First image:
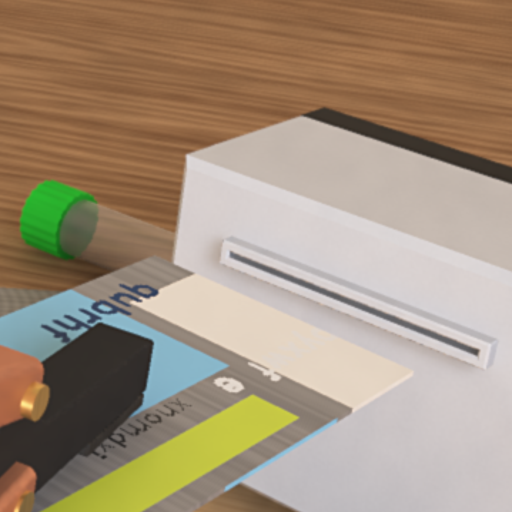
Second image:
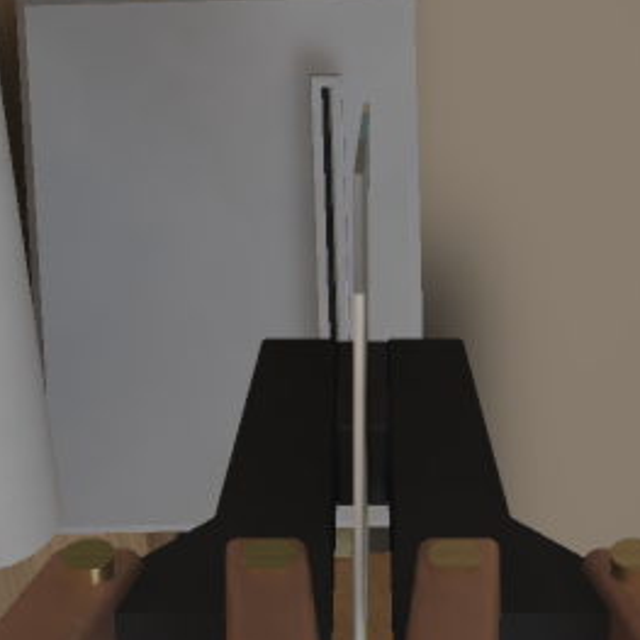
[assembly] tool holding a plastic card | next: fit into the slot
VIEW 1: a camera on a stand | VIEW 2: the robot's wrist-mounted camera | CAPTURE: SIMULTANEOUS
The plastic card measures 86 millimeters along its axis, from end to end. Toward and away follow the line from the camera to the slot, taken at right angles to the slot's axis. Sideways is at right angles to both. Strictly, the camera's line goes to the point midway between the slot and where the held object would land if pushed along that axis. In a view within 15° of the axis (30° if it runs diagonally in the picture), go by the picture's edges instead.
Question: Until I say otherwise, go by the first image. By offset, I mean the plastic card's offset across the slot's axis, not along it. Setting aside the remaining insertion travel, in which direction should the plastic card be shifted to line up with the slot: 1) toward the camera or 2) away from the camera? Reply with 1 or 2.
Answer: 2
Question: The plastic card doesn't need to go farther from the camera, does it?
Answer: Yes, it does.
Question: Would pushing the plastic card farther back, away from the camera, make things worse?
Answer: No
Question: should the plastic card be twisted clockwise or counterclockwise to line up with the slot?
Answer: counterclockwise
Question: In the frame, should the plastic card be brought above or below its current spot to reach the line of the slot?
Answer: Below
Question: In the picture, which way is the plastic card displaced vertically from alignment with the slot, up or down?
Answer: Up
